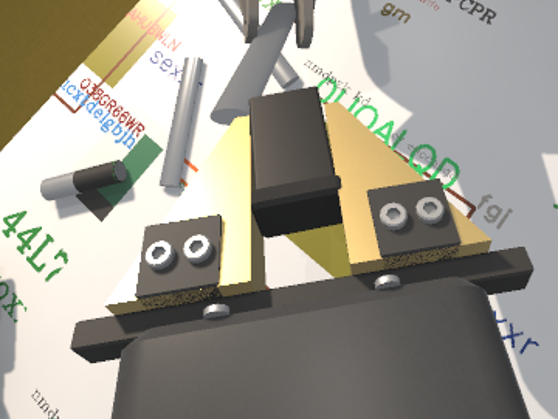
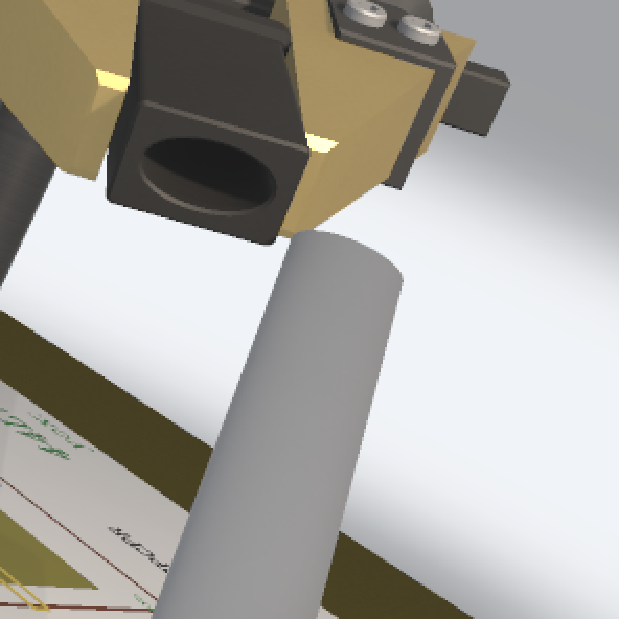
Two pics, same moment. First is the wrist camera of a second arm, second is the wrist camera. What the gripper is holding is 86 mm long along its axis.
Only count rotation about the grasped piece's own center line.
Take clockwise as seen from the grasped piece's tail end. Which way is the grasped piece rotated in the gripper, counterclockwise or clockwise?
clockwise

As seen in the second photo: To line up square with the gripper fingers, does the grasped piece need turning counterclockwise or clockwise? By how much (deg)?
counterclockwise, 18°
